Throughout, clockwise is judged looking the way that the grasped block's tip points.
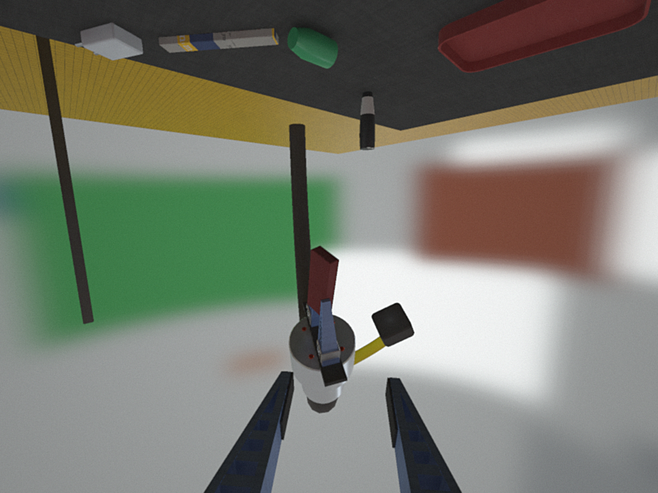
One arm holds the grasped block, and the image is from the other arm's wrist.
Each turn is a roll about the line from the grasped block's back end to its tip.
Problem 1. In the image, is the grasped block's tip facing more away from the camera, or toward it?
Toward

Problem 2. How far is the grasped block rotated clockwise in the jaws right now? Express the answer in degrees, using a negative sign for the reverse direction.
+26
